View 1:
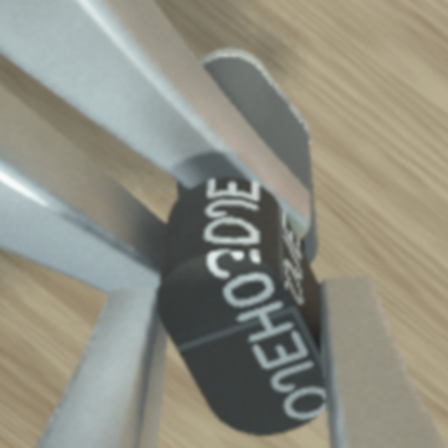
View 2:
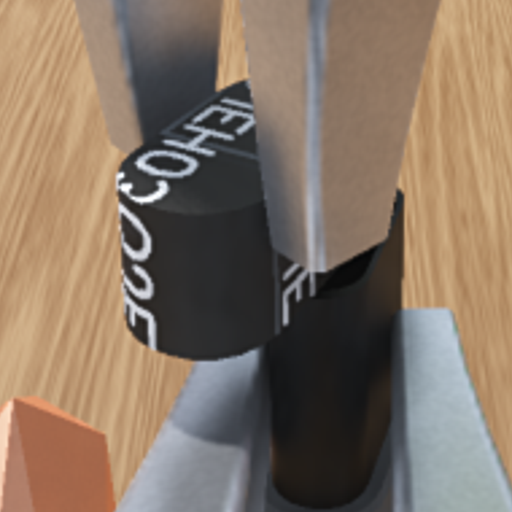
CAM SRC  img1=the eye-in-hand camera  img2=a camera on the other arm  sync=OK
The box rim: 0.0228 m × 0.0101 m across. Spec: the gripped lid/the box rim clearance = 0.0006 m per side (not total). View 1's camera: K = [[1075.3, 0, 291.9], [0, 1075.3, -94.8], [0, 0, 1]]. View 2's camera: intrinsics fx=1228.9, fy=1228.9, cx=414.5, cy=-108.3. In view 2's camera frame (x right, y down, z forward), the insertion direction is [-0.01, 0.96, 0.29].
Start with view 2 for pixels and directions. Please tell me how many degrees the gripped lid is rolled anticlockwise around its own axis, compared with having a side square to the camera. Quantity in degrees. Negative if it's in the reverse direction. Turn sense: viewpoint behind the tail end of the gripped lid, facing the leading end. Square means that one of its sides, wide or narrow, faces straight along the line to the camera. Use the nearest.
-32.9
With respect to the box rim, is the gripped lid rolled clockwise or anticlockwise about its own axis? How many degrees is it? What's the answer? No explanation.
11.9° clockwise
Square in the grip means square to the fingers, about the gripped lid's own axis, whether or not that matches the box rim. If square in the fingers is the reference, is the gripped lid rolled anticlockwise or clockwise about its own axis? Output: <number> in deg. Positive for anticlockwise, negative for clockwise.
+19.7
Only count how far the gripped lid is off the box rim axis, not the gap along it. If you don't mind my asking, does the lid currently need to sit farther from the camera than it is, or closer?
farther
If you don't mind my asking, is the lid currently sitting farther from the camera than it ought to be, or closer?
closer
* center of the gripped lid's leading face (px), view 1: (247, 265)
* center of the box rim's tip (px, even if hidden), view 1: (247, 332)
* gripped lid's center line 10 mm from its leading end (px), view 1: (246, 320)
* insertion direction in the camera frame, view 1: [-0.03, -0.35, 0.94]
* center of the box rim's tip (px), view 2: (339, 232)
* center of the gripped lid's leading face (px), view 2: (249, 271)
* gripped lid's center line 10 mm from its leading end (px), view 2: (247, 178)
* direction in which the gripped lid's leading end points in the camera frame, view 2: [-0.02, 0.96, 0.29]
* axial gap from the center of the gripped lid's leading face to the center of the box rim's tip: 0.2 mm
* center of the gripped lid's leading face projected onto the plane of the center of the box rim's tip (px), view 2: (249, 273)
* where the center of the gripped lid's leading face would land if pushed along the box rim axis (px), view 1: (247, 264)
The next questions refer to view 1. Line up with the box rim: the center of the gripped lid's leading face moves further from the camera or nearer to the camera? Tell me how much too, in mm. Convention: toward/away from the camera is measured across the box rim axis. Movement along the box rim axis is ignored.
11.0 mm further
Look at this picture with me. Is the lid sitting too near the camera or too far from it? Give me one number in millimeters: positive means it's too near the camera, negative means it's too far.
+11.0 mm
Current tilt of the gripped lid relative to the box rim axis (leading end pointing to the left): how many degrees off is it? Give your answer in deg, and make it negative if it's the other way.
-0.2
